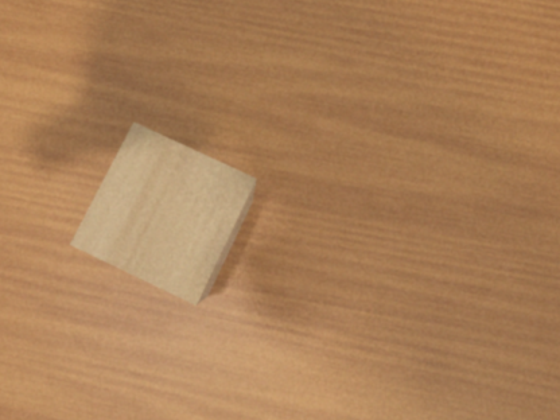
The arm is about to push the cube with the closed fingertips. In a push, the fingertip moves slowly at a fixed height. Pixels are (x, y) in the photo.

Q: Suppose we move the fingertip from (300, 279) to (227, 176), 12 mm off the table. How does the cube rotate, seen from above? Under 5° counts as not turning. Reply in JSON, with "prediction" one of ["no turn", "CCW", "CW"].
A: {"prediction": "CCW"}
